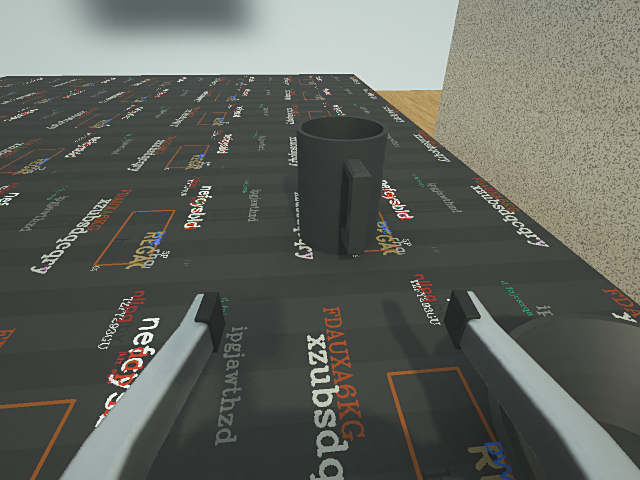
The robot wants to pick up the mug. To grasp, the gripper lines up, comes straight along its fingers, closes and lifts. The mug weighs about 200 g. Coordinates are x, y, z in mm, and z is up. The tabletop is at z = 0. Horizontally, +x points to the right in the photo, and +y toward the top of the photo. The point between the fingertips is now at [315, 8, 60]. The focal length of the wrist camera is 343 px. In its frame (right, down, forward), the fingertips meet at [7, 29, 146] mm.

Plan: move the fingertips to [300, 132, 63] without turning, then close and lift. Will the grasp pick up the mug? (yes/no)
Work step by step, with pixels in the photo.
Open fingertips: [243, 181] and [375, 181]
Their height above the table: 63 mm
Way in: clear.
The fingers overlap it by 32 mm from their tips.
Width at the pads: 10 mm
Once gripped, the pads press on it about 10° from head-on.
Weight: about 200 g
Center of mass: [341, 194]
The pads can hold that.
Answer: yes
